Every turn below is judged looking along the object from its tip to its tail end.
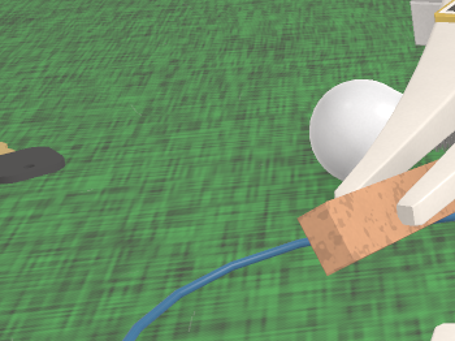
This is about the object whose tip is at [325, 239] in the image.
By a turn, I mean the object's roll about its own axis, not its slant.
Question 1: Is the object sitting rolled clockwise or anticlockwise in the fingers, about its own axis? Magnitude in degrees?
Anticlockwise, 31 degrees
